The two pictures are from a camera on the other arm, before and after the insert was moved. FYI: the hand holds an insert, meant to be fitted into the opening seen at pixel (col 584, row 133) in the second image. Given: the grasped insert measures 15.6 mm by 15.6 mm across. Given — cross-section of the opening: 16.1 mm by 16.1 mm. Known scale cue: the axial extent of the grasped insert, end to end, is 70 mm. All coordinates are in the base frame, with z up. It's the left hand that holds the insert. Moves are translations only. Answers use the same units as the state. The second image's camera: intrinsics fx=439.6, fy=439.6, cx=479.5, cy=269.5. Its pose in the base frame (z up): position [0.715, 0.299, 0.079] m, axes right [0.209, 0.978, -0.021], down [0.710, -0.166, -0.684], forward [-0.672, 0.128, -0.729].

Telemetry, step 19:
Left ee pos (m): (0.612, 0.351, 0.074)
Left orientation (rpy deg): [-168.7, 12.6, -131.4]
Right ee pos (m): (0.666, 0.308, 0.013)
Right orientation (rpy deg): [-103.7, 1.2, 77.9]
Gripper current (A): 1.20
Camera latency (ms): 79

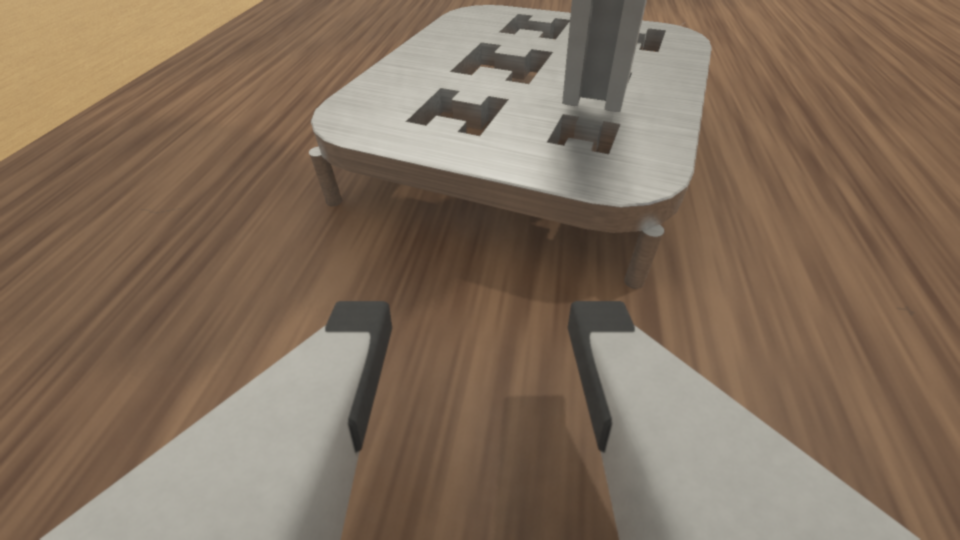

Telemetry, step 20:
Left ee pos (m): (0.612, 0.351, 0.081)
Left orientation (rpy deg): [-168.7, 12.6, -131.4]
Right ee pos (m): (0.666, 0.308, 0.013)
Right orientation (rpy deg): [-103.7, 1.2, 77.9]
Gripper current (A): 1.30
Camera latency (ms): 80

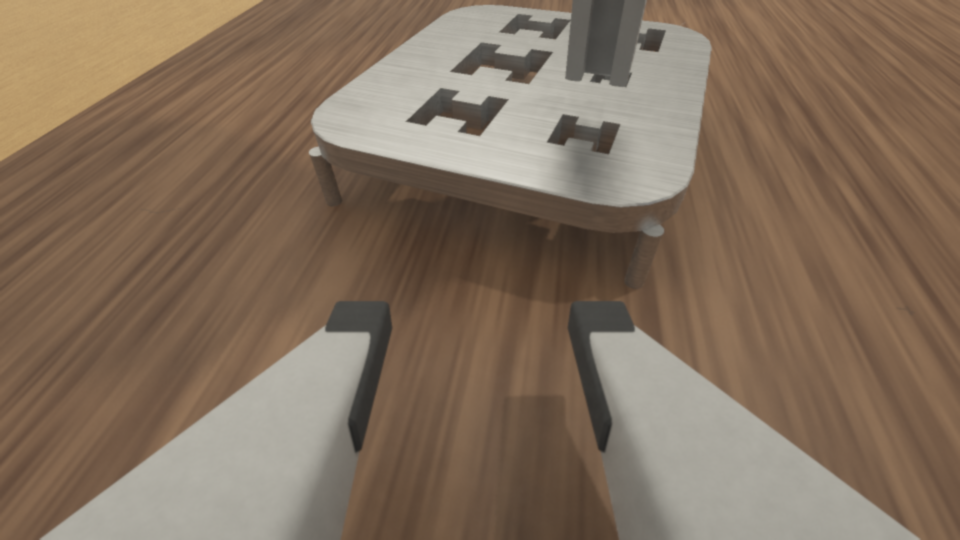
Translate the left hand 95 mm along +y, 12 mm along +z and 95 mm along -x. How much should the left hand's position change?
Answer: (-0.095, 0.095, 0.012)

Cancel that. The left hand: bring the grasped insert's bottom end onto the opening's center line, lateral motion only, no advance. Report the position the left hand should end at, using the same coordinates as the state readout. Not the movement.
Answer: (0.625, 0.343, 0.081)

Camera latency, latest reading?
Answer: 80 ms
